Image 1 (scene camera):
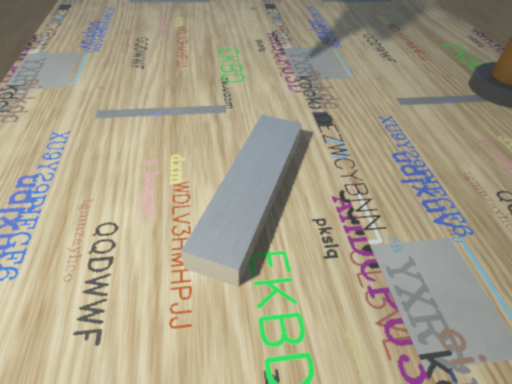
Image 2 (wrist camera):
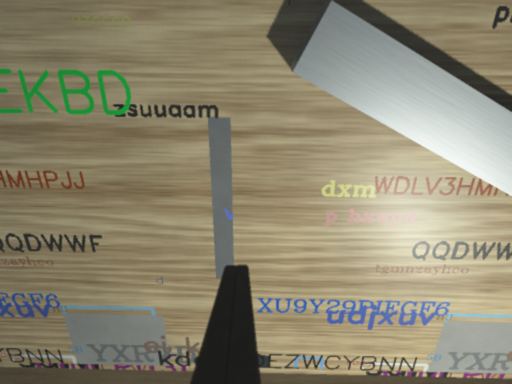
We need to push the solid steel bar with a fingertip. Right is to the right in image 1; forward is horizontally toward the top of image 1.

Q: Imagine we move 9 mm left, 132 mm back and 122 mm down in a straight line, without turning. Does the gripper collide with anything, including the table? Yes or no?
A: No
